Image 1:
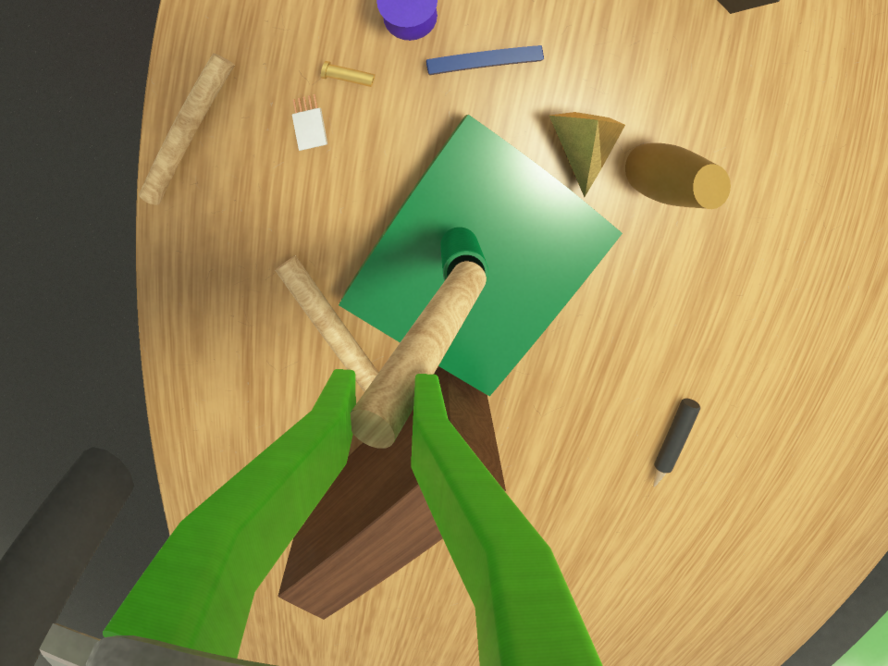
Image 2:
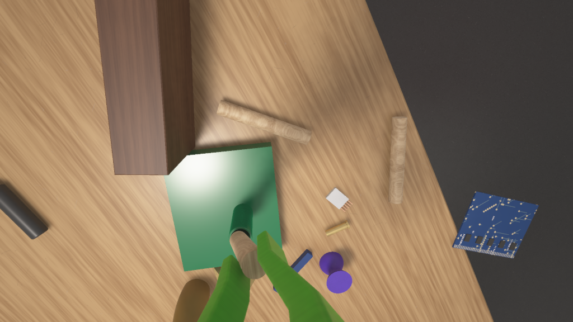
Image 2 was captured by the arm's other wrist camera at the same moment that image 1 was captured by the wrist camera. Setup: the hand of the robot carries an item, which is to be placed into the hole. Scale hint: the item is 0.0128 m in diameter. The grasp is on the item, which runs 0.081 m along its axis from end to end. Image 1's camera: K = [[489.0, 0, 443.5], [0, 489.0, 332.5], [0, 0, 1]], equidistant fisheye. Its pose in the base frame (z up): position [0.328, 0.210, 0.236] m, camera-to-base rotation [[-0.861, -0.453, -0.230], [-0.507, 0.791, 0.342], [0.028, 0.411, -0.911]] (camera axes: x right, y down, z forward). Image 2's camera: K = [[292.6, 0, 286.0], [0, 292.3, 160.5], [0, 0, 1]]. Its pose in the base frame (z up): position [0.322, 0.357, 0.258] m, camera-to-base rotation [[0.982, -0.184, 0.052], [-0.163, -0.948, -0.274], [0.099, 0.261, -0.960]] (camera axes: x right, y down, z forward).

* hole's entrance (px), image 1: (466,273)
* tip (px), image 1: (469,277)
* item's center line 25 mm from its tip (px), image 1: (446,311)
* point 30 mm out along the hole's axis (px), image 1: (472,301)
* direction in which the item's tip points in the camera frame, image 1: [0.33, -0.54, 0.77]
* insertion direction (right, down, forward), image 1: [-0.03, -0.41, 0.91]
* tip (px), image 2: (238,239)
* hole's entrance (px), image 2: (240,237)
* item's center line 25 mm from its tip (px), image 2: (242,245)
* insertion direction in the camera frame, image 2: [-0.10, -0.26, 0.96]
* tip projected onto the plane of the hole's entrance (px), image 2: (238,238)
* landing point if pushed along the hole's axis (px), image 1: (468,274)

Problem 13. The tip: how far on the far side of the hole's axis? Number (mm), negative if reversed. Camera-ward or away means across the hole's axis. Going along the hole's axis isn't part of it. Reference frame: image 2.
0

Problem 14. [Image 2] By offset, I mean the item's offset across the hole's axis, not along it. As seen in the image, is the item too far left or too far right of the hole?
Too far left

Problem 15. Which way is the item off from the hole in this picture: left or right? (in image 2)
left

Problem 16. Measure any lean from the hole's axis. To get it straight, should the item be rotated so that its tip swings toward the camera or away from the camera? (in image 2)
Toward the camera

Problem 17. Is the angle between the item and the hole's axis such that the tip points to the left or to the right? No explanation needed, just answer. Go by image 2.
left
